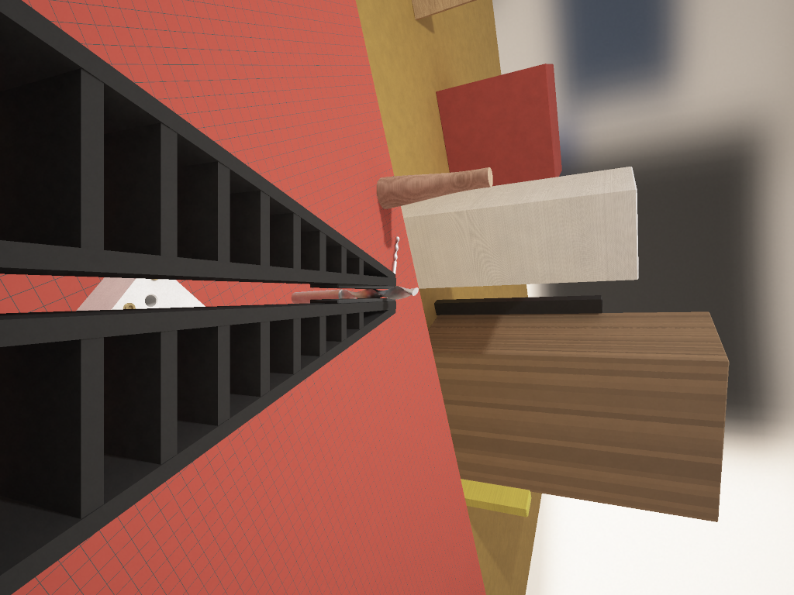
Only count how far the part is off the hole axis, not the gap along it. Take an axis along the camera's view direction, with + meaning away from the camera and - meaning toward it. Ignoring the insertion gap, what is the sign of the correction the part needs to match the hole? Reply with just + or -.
+

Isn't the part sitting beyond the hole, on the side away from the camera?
No

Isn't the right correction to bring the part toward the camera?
No

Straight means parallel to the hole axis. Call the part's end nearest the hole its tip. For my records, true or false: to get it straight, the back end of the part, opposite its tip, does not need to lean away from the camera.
False

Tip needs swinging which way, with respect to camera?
Toward the camera.

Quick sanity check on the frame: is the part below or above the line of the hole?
Below

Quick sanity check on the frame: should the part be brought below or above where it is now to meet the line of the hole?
Above

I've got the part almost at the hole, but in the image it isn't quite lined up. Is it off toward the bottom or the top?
bottom
